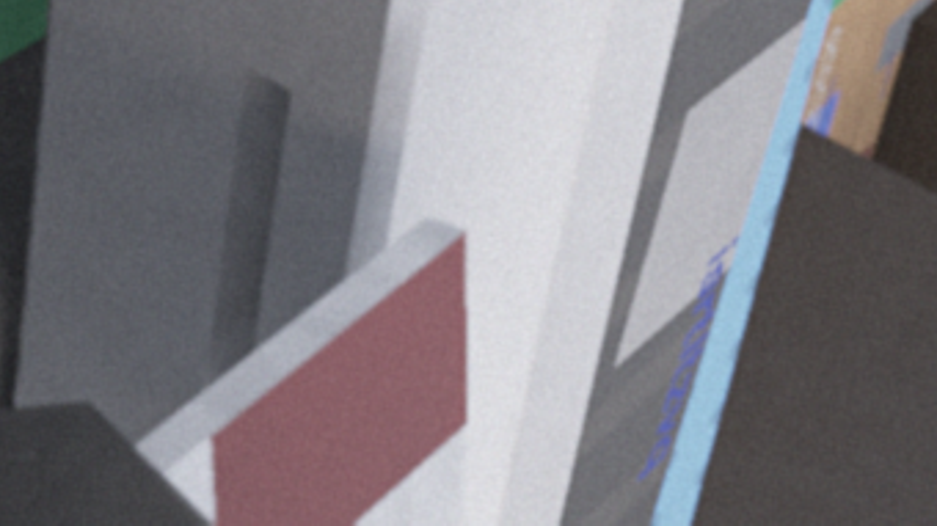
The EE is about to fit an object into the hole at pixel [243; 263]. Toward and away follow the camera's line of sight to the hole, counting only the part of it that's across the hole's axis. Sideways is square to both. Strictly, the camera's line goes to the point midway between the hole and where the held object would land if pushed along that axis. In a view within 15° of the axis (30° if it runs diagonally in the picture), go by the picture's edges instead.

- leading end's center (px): [452, 436]
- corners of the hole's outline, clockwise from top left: [246, 64], [291, 91], [239, 446], [199, 418]
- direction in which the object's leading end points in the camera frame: [0.65, -0.33, 0.69]
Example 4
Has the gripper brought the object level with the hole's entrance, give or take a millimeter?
no
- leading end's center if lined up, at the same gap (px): [198, 298]
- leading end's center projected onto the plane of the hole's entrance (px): [496, 396]
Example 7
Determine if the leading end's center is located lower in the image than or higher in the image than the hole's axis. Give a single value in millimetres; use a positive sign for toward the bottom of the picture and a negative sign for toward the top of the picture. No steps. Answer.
13
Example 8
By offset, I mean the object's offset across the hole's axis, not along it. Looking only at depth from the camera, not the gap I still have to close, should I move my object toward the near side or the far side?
Toward the far side.
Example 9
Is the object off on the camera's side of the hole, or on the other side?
the camera's side
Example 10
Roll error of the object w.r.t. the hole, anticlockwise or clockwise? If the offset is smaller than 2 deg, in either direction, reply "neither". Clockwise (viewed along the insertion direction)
anticlockwise
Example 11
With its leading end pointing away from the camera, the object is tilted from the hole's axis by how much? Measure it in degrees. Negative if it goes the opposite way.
3
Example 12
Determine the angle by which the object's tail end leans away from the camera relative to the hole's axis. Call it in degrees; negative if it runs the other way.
-3
